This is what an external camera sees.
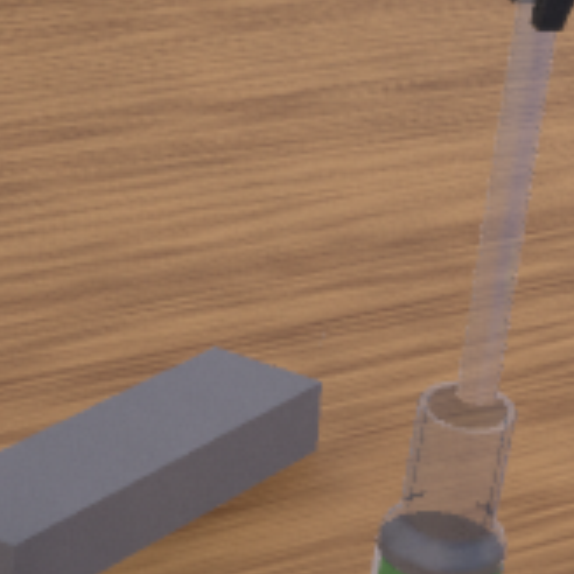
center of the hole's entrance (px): (467, 407)
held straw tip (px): (476, 395)
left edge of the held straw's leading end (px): (455, 391)
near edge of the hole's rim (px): (463, 427)
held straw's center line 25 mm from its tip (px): (491, 302)
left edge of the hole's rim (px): (427, 399)
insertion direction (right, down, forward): [-0.21, 0.87, 0.45]
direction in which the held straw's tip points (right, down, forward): [-0.19, 0.89, 0.41]
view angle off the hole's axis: 59°
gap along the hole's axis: 5 mm
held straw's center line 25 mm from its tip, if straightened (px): (493, 305)
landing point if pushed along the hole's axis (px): (472, 414)
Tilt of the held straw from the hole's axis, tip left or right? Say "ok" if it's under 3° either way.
ok
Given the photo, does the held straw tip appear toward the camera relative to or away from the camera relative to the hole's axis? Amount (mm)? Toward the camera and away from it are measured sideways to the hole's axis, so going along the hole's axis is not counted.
3 mm toward
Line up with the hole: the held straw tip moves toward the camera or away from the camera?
away
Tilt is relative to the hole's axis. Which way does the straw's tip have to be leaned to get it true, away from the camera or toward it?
Away
